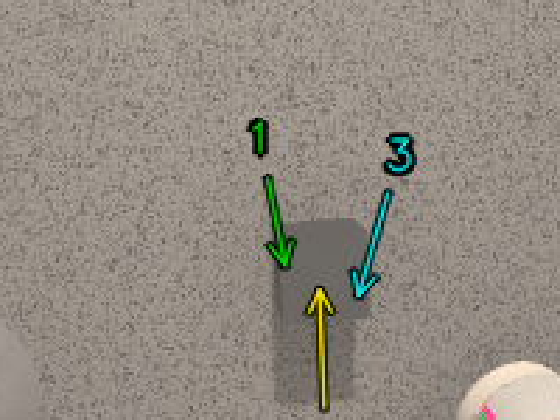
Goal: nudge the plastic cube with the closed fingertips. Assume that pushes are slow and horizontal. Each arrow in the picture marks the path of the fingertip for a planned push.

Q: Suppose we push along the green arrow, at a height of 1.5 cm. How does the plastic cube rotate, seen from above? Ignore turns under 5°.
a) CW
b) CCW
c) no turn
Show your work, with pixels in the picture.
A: The push goes from [267, 177] to [285, 265].
In the picture, it goes mostly down.
The center of mass is at [319, 269].
The push's line passes left of the center of mass.
Pushing down, left of the center of mass, turns it counterclockwise.
Answer: b
